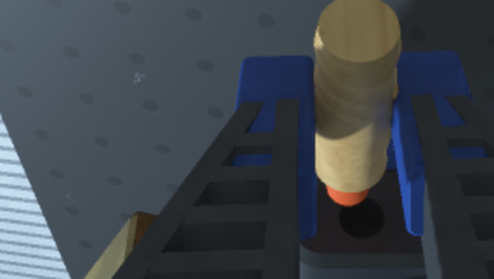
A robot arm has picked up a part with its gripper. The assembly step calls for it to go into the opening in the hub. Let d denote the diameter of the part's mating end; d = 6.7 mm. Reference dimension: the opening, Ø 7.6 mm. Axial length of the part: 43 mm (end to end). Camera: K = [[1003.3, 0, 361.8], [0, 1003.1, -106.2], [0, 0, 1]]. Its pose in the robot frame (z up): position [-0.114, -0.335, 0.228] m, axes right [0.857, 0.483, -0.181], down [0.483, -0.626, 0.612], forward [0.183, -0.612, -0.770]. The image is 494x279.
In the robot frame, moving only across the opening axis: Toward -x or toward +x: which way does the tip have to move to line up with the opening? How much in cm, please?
+x, 0.2 cm
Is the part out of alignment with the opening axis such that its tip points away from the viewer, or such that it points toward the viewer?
Away
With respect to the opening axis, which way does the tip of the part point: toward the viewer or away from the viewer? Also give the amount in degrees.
Away, 3°
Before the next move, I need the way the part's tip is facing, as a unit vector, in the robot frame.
[0.43, -0.89, -0.14]
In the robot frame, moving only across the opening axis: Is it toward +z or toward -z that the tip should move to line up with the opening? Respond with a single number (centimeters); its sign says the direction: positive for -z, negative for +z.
+0.1
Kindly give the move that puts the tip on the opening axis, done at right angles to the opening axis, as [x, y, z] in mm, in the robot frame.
[2.1, 1.1, -1.0]
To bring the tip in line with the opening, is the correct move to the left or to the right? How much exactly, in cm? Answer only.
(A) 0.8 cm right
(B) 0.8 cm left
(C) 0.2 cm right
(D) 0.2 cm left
C
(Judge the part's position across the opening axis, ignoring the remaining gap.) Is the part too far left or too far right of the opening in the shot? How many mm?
Left, 2 mm
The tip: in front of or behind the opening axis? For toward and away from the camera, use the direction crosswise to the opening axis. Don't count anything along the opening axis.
In front
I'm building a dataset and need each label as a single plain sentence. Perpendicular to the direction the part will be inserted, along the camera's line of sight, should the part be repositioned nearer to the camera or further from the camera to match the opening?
It should be repositioned further from the camera.
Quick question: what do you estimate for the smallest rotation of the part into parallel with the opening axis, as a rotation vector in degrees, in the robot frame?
[-2, -1, 1]
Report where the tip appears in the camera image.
x=347, y=186
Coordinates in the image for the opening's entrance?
x=361, y=217
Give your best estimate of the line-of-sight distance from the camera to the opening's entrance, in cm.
17.5 cm
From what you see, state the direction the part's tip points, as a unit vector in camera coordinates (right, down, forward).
[-0.04, 0.68, 0.73]
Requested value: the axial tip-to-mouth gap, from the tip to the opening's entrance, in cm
1.1 cm
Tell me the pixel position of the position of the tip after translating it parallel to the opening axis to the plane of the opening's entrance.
x=346, y=219
